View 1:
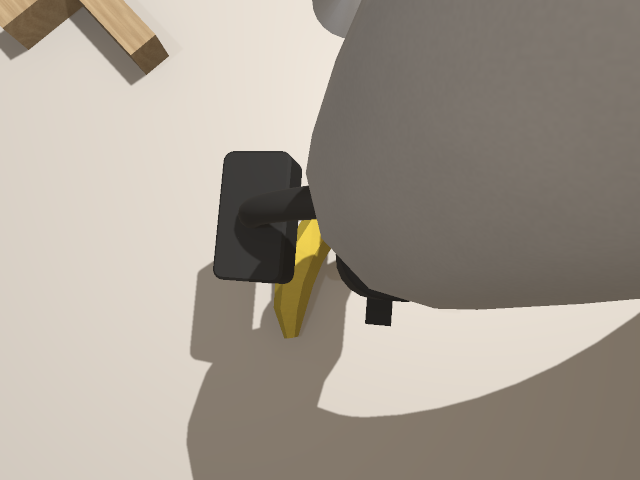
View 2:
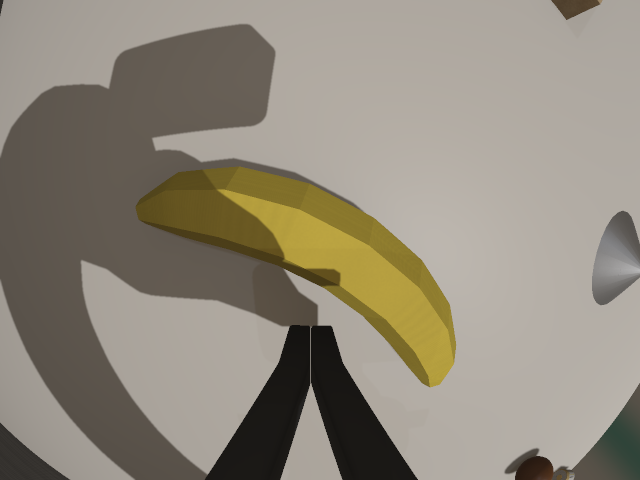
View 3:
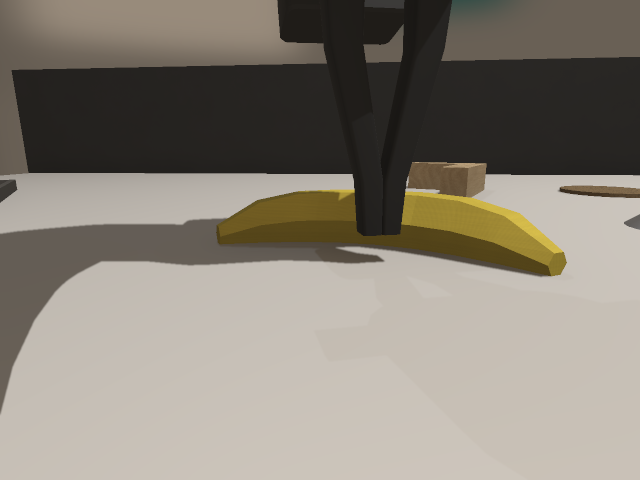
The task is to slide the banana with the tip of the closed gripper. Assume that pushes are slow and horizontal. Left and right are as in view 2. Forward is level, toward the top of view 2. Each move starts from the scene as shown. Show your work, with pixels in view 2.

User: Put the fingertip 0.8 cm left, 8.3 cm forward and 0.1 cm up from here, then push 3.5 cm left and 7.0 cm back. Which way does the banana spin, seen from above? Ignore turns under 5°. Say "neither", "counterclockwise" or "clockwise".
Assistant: Center of mass: [336, 270]
Path: [286, 119] to [205, 308]
Looking along the push, its line passes 4.0 cm right of the center of mass.
Pushing on the right turns it counterclockwise.
Answer: counterclockwise

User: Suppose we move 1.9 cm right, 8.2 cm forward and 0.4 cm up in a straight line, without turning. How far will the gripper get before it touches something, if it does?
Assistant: Path of the gripper's tip: [310, 337] to [366, 121]
Height above the table: 1.3 cm to 1.7 cm
After 1.3 cm, a finger hits the banana at [339, 297].
Answer: About 1.3 cm

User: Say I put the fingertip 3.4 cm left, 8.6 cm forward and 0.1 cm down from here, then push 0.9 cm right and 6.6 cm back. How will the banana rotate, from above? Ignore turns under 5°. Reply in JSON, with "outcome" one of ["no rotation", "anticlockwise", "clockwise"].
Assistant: Center of mass: [336, 270]
Path: [217, 119] to [247, 292]
Looking along the push, its line passes 3.5 cm right of the center of mass.
Pushing on the right turns it counterclockwise.
Answer: {"outcome": "anticlockwise"}
